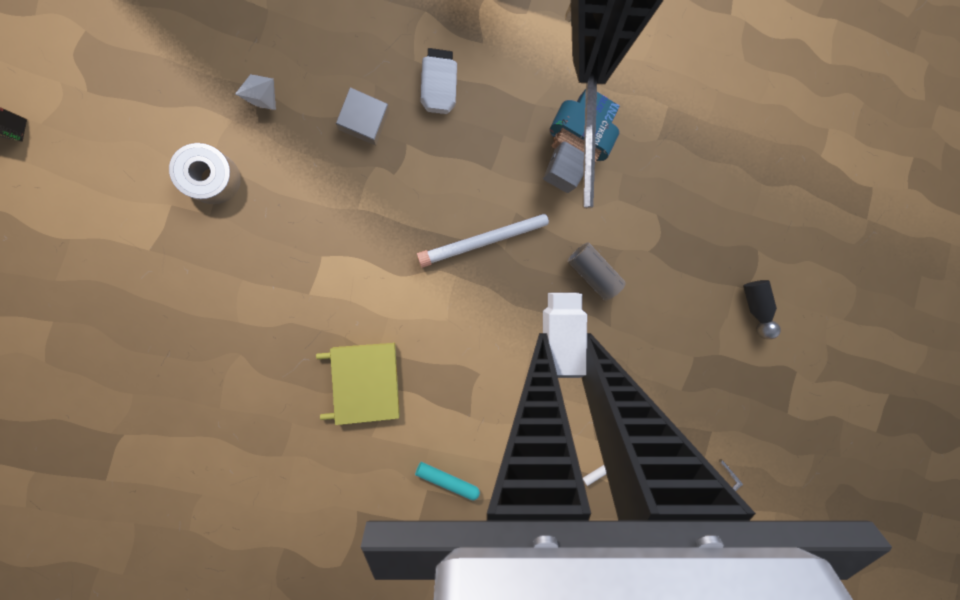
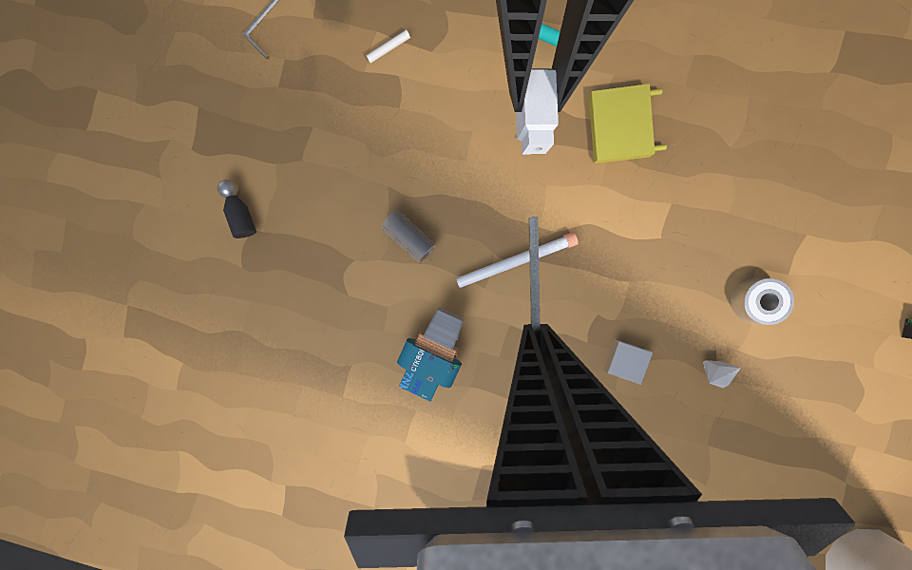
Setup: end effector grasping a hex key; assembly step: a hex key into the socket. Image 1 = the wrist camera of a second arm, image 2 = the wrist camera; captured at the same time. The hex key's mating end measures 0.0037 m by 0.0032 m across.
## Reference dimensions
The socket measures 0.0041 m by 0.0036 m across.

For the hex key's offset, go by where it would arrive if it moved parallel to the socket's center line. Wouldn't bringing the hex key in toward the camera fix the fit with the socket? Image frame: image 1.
No

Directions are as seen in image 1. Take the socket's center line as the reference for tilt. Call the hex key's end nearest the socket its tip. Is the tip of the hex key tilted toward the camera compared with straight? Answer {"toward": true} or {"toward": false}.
{"toward": true}

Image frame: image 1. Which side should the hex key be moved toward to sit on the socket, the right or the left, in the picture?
left
